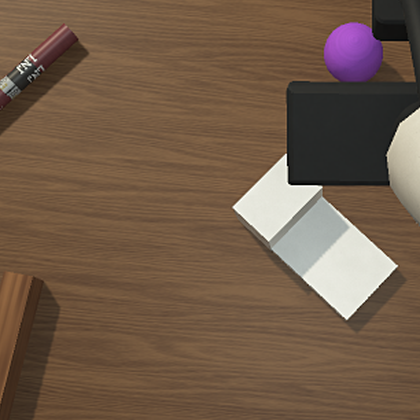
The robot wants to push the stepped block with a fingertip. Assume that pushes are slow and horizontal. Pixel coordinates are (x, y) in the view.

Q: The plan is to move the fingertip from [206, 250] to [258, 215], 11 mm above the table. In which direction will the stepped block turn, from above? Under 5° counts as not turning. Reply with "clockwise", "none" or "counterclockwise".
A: clockwise
